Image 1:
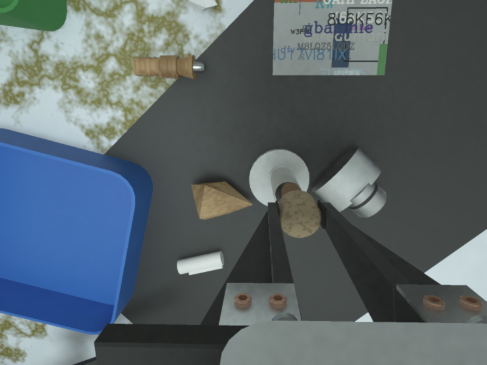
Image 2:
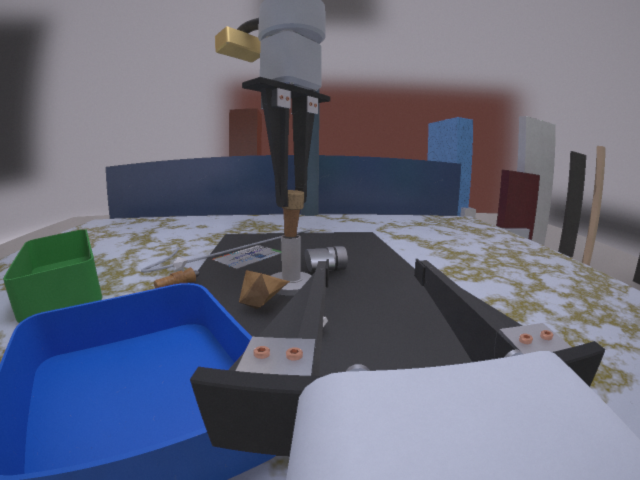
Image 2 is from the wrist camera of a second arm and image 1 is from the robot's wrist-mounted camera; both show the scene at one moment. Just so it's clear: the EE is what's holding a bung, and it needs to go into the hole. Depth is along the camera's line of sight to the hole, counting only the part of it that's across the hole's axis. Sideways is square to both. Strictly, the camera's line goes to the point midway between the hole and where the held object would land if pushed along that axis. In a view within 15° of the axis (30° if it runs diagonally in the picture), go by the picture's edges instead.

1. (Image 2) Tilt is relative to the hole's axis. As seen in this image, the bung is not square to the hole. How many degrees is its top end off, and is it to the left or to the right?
3.6 degrees, to the right
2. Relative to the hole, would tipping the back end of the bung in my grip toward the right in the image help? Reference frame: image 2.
No
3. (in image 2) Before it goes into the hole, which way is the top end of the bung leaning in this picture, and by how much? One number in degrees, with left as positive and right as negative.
-3.6°
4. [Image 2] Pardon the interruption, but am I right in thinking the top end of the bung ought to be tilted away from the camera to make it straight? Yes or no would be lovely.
Yes
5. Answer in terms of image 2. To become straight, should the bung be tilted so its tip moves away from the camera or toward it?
It should be tilted so its tip moves toward the camera.
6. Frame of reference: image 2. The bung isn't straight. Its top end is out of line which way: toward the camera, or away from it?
toward
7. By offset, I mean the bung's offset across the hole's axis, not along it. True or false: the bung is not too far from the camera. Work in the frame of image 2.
False
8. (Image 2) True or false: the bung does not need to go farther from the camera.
True
